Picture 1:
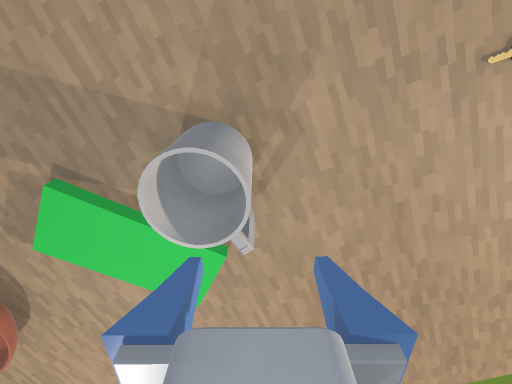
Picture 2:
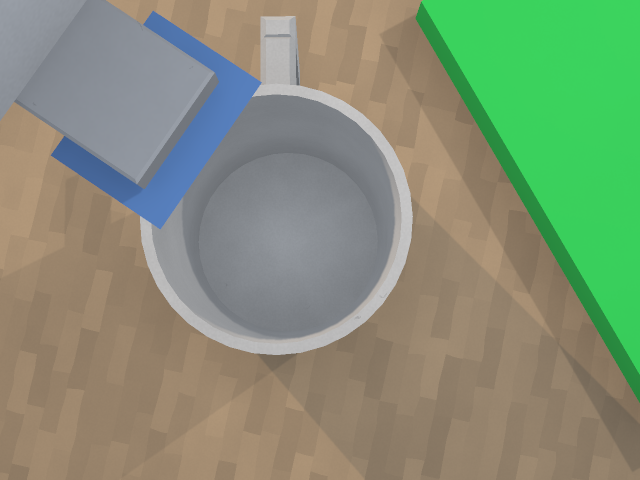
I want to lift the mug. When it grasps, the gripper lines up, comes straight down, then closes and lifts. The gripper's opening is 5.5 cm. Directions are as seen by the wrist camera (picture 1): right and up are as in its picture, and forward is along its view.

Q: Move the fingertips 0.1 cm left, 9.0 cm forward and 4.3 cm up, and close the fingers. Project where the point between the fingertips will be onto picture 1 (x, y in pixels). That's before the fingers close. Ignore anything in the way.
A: (256, 182)

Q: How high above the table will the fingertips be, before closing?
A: 7.8 cm

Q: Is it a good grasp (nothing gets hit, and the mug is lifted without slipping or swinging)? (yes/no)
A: yes

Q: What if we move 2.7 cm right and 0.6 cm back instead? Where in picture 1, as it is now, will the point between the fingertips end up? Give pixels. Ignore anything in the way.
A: (316, 267)

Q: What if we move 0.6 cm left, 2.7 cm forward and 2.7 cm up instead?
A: (248, 205)

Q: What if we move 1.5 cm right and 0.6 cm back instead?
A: (289, 267)

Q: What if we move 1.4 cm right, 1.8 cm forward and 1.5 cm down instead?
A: (282, 281)
